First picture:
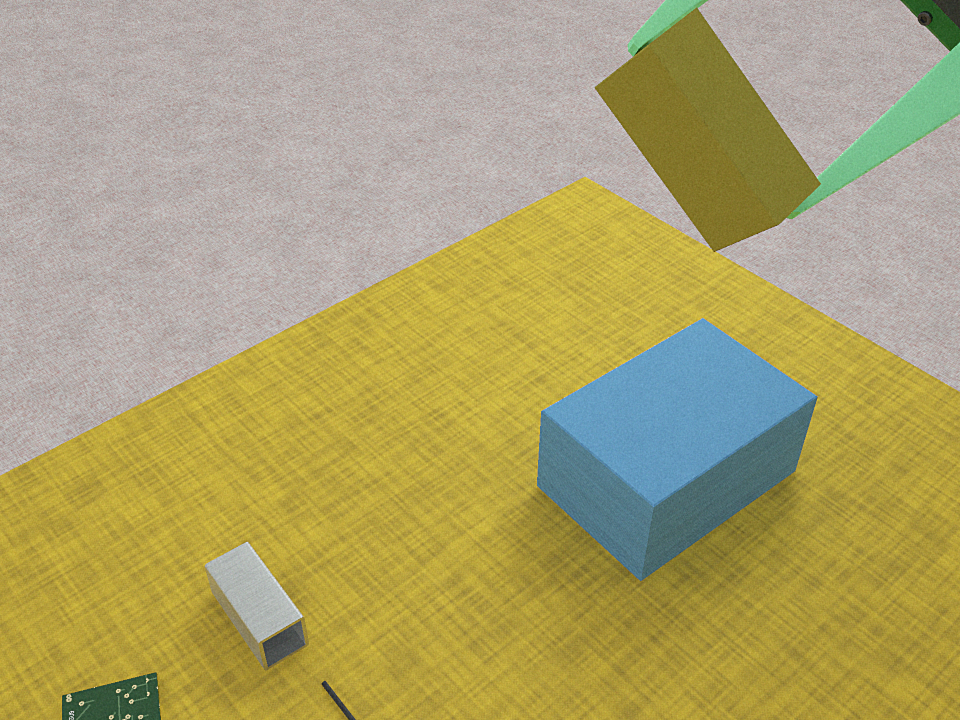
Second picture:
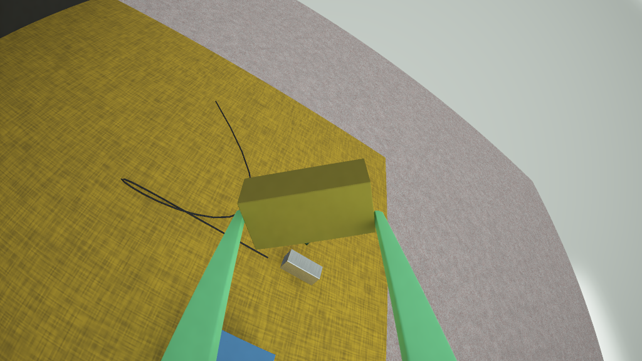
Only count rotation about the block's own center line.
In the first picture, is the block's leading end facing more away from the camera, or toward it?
toward
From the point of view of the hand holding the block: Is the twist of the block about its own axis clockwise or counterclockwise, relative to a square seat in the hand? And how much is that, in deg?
12° counterclockwise
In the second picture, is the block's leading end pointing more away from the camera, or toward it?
away
